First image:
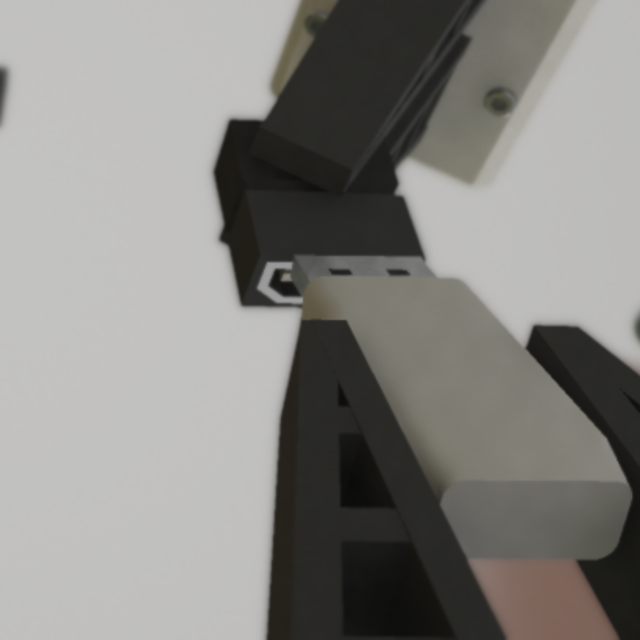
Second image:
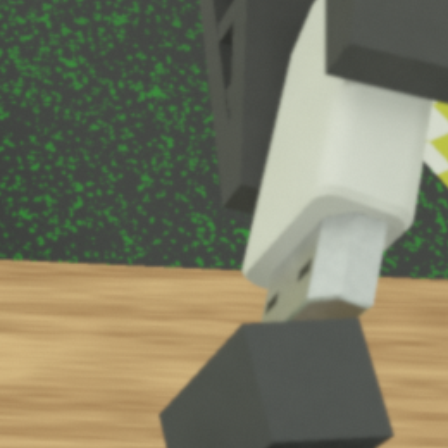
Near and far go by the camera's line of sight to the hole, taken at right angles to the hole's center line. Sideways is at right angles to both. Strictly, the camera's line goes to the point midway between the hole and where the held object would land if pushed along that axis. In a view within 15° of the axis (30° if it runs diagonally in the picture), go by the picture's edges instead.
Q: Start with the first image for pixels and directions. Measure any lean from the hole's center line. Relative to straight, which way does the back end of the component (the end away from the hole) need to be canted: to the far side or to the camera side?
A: Far side
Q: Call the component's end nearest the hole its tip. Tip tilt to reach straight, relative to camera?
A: 23.0° toward the camera.
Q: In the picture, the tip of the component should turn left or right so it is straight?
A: right
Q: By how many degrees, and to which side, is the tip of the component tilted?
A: 9.6° to the left
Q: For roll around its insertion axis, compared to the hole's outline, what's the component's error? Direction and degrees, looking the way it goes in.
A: Counterclockwise 1.9°
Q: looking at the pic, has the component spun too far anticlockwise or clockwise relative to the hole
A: anticlockwise
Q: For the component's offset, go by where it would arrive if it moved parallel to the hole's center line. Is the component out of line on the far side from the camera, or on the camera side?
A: On the camera side, 4.7 mm.
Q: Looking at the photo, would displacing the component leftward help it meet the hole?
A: Yes
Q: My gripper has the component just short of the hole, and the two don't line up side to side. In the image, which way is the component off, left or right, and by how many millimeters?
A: Right, 2.6 mm
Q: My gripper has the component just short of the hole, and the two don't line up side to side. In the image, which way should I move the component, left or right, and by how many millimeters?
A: Left, 2.6 mm
